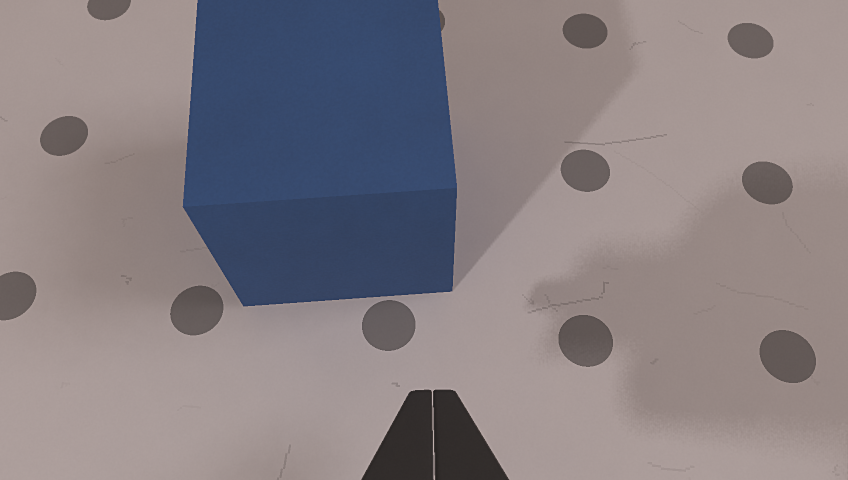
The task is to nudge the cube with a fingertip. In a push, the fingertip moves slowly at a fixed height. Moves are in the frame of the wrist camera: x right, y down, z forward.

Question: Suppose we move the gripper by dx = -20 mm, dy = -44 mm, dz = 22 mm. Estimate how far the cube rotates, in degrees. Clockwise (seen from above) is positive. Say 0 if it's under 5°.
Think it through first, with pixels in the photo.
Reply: The push goes from (432, 396) to (348, 192).
In the photo, it goes mostly up.
The center of mass is at (333, 154). Projected to the push's height, it's at (331, 145).
The push's line passes through the center of mass.
Pushing up, through the center of mass, slides it with almost no turn.
Answer: 0
